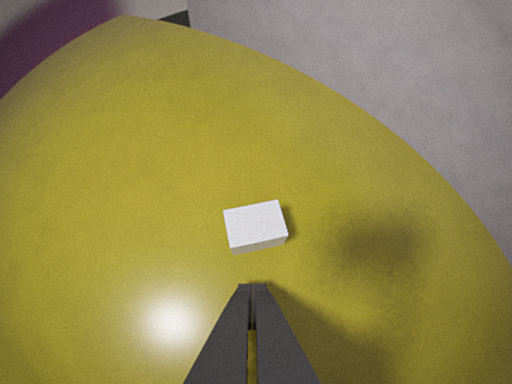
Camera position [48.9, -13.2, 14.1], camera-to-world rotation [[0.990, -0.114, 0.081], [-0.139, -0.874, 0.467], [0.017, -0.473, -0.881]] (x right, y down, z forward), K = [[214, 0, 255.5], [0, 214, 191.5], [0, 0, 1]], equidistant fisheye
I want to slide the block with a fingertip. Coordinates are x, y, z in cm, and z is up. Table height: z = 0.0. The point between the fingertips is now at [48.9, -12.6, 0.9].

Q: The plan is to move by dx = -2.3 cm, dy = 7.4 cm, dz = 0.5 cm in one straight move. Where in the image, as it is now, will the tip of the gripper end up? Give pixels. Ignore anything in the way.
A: [205, 182]

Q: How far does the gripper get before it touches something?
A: About 2.2 cm

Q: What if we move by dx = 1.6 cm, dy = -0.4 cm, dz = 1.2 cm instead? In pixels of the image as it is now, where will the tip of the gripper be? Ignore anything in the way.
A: [283, 289]

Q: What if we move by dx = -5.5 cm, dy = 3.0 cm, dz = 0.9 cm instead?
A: [158, 245]
